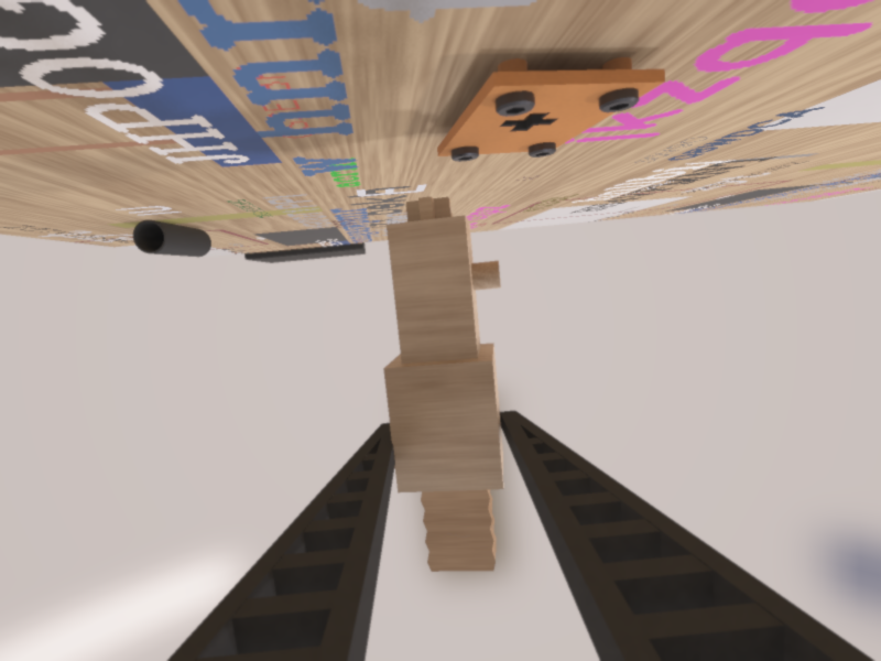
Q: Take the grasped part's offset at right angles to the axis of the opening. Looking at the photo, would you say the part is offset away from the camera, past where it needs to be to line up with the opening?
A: Yes
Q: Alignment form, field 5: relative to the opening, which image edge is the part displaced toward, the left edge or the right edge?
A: Left edge
